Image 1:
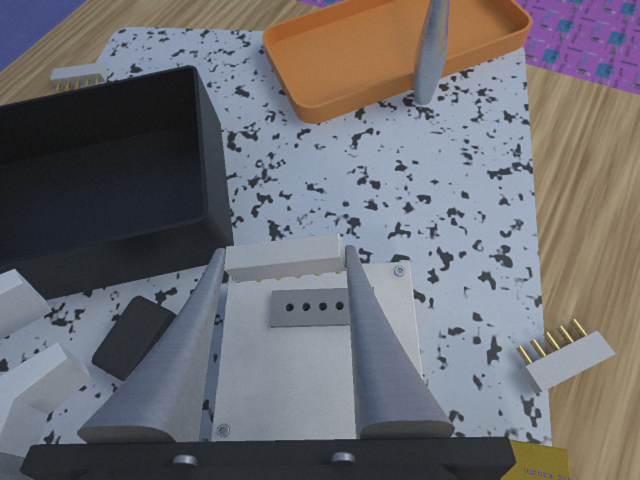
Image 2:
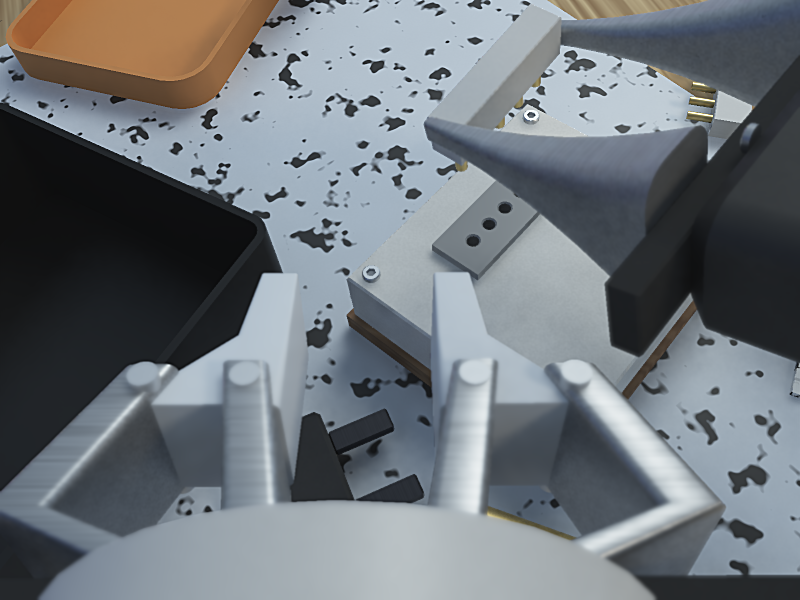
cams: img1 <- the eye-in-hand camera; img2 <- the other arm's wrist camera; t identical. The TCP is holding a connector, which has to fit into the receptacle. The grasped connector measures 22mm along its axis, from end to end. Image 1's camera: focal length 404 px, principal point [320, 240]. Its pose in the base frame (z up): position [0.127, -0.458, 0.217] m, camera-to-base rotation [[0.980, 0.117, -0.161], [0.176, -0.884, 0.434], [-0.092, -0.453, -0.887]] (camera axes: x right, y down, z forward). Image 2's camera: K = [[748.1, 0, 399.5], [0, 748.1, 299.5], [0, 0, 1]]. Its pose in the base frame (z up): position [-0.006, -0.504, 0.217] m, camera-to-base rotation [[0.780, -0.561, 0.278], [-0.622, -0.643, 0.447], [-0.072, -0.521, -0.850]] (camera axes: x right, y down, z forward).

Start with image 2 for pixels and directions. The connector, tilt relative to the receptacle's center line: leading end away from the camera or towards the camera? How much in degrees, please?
away, 7°

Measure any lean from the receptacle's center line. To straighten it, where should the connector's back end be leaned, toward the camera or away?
It should be leaned away from the camera.

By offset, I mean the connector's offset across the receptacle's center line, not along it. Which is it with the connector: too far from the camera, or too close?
Too close to the camera, 5.0 mm.

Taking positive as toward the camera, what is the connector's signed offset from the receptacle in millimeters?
+5.0 mm

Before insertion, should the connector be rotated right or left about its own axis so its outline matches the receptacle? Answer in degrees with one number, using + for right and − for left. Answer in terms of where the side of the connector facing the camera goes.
-1

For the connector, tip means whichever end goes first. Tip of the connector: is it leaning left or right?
Right.
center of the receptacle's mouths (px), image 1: [322, 306]
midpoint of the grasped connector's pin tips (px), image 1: [298, 274]
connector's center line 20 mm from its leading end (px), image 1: [281, 253]
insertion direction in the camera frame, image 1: [0.09, 0.45, 0.89]
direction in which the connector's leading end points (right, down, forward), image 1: [0.23, 0.44, 0.87]
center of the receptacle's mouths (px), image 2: [504, 207]
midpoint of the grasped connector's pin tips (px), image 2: [499, 123]
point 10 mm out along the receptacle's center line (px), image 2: [506, 186]
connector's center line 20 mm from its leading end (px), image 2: [495, 71]
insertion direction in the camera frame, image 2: [0.07, 0.52, 0.85]
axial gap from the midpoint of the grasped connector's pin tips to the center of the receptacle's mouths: 41.0 mm
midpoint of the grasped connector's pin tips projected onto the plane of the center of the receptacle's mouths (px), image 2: [493, 219]
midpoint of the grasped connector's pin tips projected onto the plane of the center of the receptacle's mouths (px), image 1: [310, 306]
